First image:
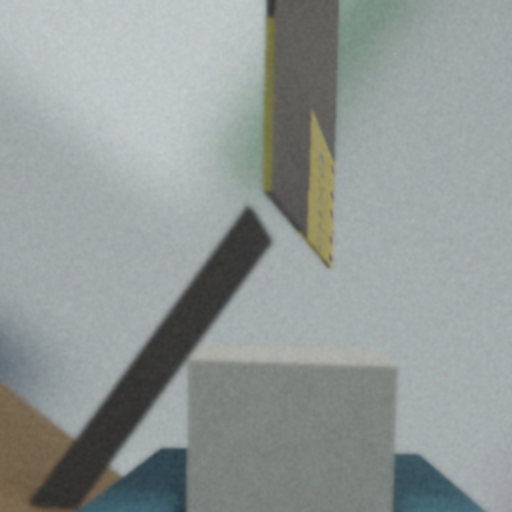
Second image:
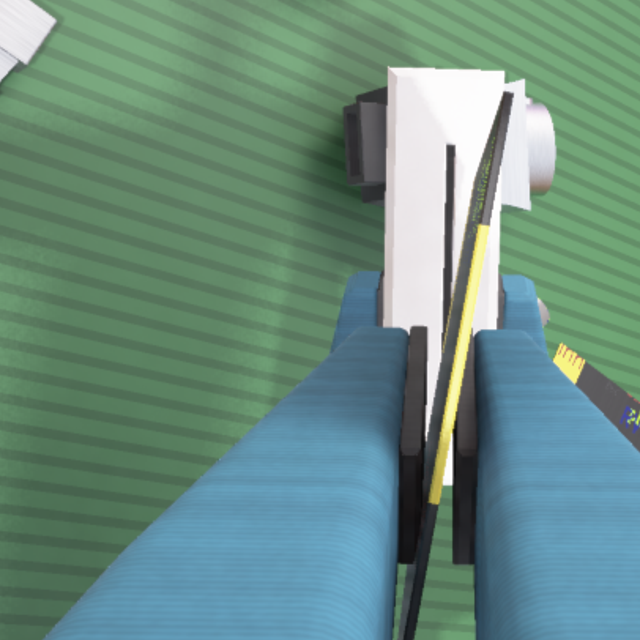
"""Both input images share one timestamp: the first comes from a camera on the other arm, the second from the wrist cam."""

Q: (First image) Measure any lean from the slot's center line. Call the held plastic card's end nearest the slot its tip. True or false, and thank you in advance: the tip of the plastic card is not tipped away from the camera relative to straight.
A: True

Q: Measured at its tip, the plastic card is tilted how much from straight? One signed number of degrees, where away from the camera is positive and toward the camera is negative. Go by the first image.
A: -2°

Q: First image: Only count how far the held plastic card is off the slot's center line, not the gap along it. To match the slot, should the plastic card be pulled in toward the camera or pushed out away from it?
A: Pushed out

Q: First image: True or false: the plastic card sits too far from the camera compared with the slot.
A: False
